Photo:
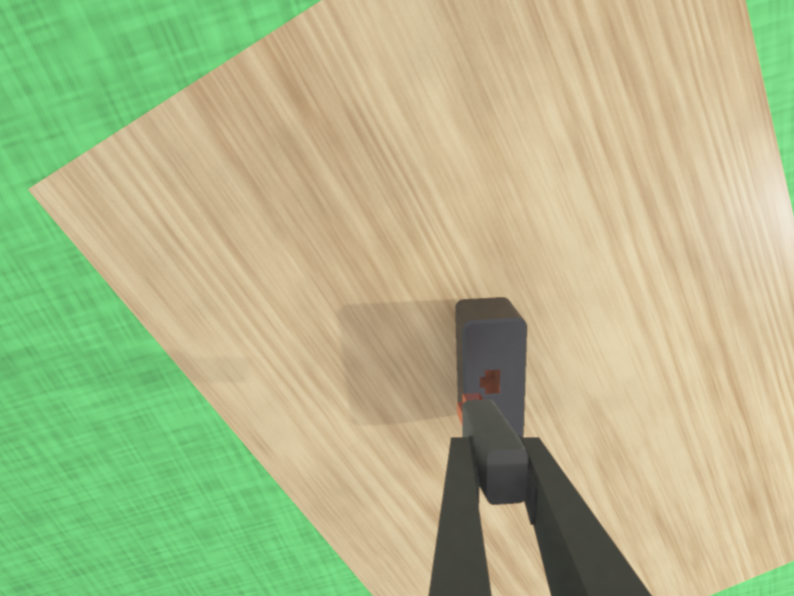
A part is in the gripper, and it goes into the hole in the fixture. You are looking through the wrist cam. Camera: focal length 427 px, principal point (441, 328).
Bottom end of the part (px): (470, 407)
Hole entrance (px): (492, 381)
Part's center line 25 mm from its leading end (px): (483, 432)
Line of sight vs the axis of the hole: 29°
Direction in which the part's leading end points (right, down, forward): [-0.11, -0.15, 0.98]
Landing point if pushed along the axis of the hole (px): (464, 379)

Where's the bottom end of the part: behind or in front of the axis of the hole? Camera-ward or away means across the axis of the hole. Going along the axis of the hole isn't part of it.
In front

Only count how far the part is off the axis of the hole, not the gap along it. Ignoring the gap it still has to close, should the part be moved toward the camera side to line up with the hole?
No

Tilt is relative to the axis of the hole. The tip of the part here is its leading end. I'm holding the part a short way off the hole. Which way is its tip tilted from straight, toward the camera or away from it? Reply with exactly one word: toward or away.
away

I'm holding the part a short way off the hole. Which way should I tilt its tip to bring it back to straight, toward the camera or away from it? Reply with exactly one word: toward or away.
toward

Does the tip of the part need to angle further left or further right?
Further right

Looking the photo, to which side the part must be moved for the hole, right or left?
Right

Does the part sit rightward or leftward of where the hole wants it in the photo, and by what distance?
Leftward, 11.8 mm
